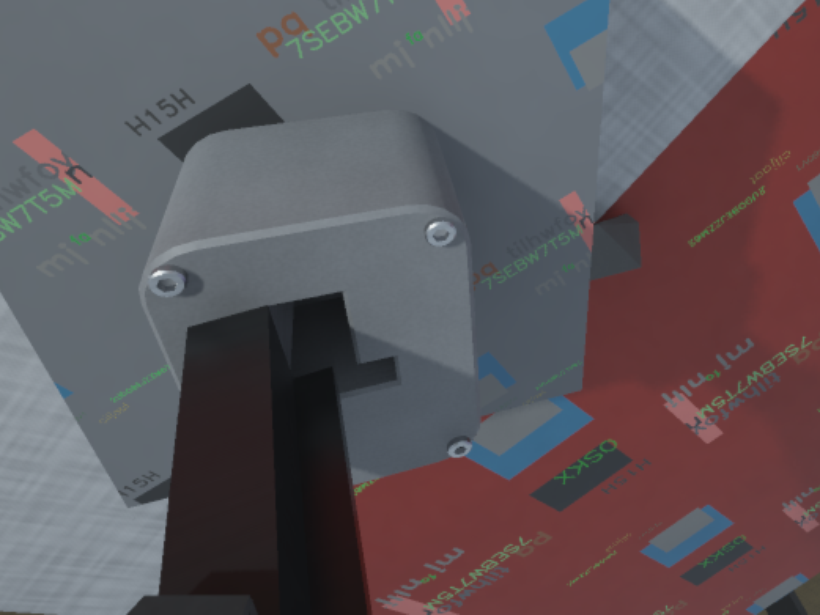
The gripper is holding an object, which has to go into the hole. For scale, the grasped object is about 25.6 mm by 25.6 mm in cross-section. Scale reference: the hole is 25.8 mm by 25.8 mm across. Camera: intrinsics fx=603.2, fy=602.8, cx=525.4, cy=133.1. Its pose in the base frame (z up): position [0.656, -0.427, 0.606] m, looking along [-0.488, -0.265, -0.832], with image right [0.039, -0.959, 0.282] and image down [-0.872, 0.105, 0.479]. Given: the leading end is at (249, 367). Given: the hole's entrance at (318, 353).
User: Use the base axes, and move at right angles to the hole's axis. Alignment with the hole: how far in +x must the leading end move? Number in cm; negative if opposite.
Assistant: -0.25
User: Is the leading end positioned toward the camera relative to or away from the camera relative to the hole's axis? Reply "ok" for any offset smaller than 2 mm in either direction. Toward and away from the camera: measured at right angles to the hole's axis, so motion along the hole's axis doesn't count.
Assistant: ok
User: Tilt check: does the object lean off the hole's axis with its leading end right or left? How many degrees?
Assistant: Left, 5°
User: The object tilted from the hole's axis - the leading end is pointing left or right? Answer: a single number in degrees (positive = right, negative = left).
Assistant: -5
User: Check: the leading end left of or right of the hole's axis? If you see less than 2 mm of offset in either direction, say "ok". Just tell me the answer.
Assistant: Left
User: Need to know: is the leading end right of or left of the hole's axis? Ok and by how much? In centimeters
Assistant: Left, 1.14 cm
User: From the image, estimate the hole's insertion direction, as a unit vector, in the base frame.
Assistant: [0.00, 0.00, -1.00]
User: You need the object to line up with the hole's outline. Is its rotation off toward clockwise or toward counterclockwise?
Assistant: It's off toward counterclockwise.
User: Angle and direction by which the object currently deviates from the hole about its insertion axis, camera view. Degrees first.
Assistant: 2° counterclockwise
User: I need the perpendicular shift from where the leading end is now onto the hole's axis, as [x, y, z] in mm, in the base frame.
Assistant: [-2.5, -11.1, 0.0]
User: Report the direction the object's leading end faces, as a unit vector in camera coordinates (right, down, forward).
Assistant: [-0.37, -0.48, 0.80]
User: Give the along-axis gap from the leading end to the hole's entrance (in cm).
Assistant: 0.25 cm
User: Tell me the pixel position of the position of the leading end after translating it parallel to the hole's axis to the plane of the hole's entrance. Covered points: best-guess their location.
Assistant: (250, 356)
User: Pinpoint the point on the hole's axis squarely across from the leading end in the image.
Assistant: (318, 364)
